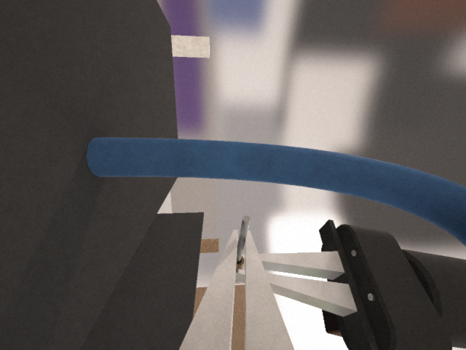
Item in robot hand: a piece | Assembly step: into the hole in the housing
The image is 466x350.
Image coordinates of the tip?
(238, 258)
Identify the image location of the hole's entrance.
(238, 260)
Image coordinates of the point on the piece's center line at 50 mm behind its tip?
(245, 223)
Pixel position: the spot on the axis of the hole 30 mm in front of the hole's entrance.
(238, 241)
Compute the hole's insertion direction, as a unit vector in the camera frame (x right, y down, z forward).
[0.01, 0.72, 0.69]
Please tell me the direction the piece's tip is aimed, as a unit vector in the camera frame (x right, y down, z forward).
[-0.08, 0.72, 0.69]
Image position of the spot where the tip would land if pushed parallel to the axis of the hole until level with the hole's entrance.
(238, 260)
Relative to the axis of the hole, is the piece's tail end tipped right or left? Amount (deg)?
right, 5°
